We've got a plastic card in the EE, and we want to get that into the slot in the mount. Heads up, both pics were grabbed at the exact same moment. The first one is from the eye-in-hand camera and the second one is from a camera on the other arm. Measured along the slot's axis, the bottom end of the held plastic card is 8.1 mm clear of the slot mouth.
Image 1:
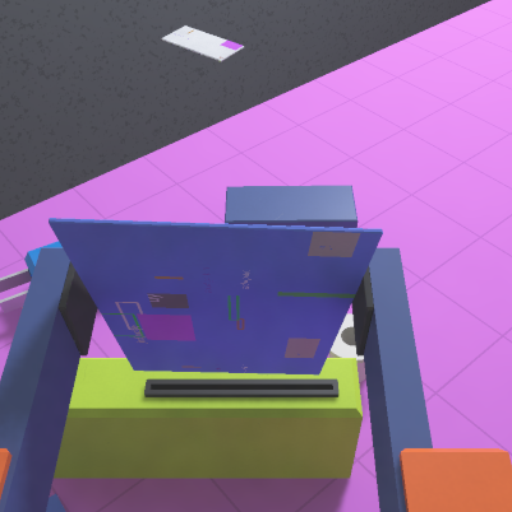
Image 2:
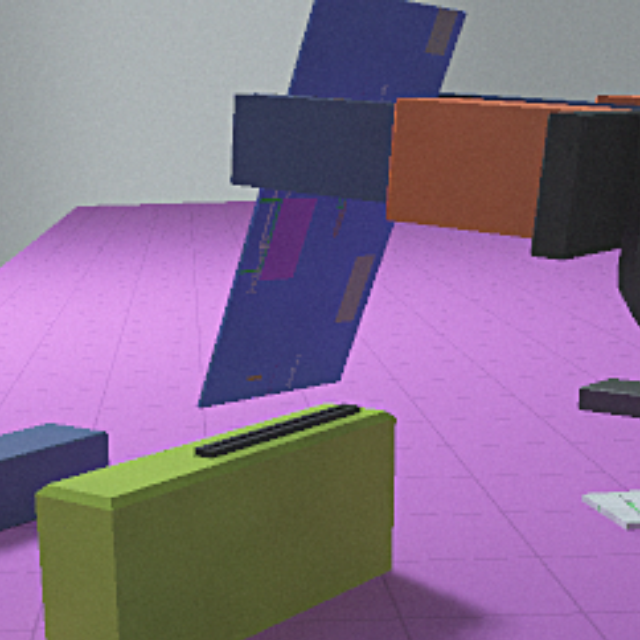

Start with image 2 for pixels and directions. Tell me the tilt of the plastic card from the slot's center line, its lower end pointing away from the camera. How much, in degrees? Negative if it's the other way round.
+10
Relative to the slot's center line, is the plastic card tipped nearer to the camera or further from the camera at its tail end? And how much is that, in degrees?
nearer, 10 degrees
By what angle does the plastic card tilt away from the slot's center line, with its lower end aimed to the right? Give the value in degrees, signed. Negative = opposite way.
-17
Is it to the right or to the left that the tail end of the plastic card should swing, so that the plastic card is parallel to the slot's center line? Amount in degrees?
left, 17 degrees
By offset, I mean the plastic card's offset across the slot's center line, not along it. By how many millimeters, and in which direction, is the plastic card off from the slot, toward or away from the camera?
3.2 mm toward the camera
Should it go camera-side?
No.
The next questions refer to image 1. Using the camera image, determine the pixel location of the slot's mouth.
[241, 386]
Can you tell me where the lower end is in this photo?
[227, 371]
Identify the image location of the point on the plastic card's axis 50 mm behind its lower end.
[223, 307]
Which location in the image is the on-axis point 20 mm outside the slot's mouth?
[239, 345]
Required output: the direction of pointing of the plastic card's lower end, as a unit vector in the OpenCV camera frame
[-0.05, 0.37, 0.93]
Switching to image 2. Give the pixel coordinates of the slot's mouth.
[282, 425]
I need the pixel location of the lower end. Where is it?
[272, 394]
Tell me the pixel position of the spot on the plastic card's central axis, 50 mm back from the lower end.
[341, 179]
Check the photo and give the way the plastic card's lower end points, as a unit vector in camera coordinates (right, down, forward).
[-0.26, 0.82, 0.51]
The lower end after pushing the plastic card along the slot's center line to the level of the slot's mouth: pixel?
[272, 428]
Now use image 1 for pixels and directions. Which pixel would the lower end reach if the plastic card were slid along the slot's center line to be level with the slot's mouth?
[228, 387]
